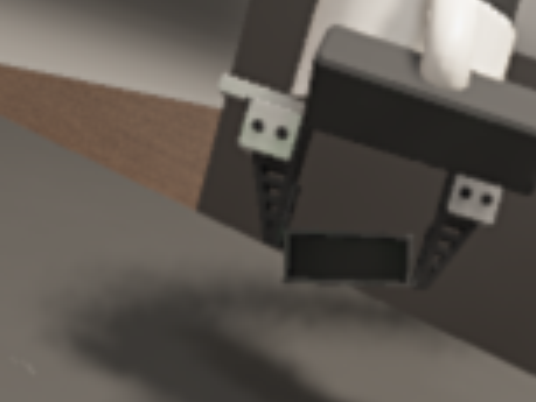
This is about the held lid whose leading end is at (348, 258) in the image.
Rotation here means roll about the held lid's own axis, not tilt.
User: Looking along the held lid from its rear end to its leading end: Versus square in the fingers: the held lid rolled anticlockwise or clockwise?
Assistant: clockwise

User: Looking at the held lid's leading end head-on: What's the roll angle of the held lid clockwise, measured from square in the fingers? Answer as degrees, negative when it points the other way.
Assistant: -15

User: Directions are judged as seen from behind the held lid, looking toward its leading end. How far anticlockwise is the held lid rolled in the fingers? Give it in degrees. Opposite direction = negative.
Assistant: -15

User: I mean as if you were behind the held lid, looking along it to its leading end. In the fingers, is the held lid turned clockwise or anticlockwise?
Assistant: clockwise
